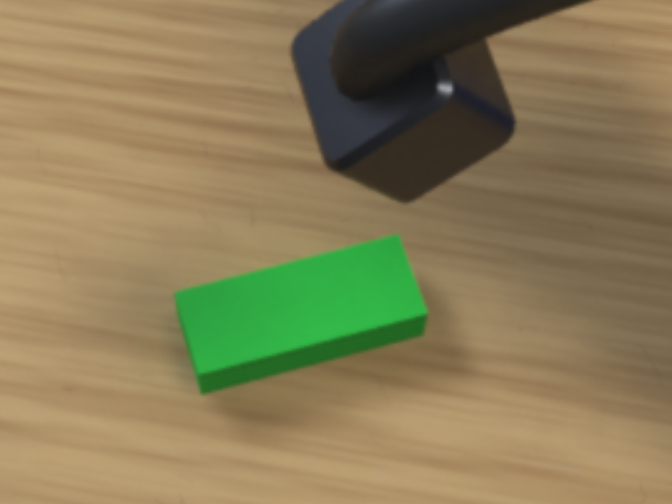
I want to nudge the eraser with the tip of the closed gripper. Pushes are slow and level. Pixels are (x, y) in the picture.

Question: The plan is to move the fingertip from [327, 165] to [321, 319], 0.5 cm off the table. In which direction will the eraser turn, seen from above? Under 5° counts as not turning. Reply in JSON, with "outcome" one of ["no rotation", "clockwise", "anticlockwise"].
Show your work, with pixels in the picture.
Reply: In the picture, it goes mostly down.
The center of mass is at [300, 314].
The push's line passes right of the center of mass.
Pushing down, right of the center of mass, turns it clockwise.
Answer: {"outcome": "clockwise"}
